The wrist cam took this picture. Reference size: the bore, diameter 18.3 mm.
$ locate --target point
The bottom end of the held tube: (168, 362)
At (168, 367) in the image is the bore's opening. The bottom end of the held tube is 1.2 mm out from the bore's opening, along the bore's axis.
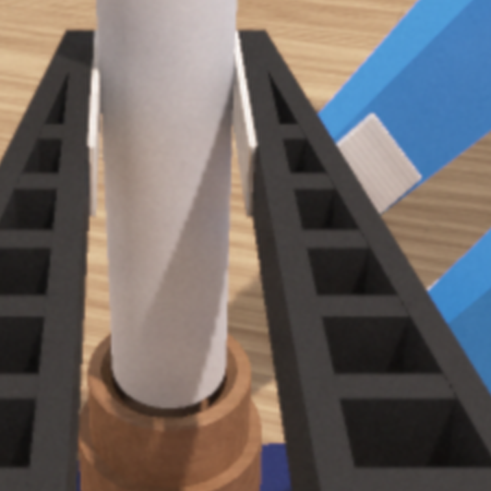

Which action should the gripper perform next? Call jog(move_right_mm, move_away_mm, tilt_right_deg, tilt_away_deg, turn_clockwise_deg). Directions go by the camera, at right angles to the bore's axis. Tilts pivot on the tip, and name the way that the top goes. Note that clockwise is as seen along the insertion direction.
jog(0.0, 0.0, 0, 7, 0)

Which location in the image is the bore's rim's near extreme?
(169, 410)

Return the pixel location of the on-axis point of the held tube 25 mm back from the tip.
(167, 246)

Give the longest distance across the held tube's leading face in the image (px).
113

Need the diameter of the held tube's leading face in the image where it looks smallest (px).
88

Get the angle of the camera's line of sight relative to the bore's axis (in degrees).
48

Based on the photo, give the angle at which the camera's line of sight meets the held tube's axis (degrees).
41

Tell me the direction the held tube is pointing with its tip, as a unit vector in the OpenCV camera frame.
[0.02, 0.84, 0.55]

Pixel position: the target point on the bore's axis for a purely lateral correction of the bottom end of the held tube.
(168, 362)

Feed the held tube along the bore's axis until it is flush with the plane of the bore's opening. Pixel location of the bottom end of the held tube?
(168, 367)
